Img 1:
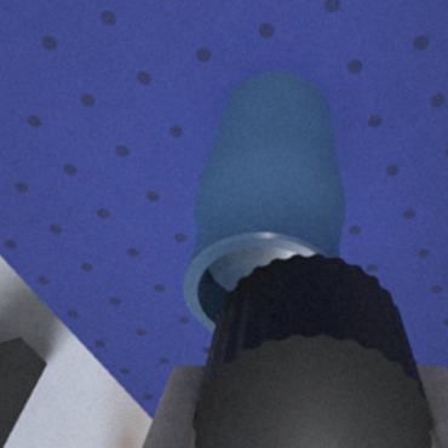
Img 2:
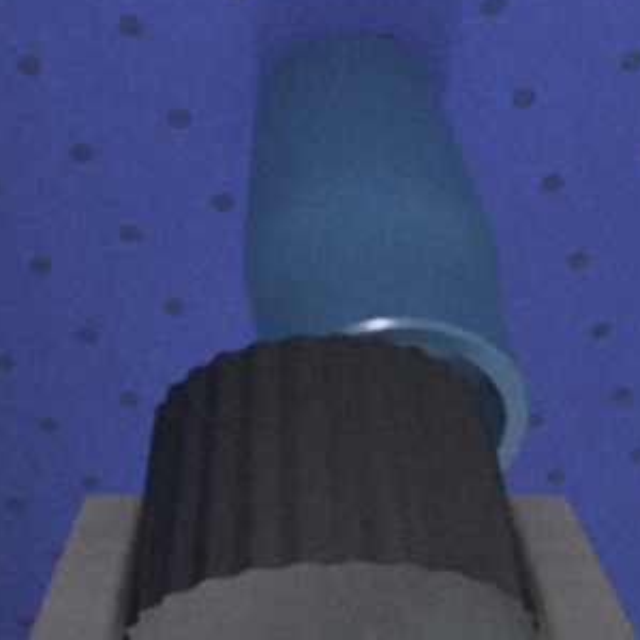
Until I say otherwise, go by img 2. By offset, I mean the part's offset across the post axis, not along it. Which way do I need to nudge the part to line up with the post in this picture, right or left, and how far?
Right, 10 mm

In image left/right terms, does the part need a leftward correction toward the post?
No

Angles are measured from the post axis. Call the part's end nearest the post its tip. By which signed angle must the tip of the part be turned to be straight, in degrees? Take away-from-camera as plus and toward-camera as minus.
+11°

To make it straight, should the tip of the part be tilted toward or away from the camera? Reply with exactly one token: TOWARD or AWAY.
AWAY

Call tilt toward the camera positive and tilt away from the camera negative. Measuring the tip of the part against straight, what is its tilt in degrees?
+11°

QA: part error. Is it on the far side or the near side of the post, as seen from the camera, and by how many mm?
Near side, 7 mm
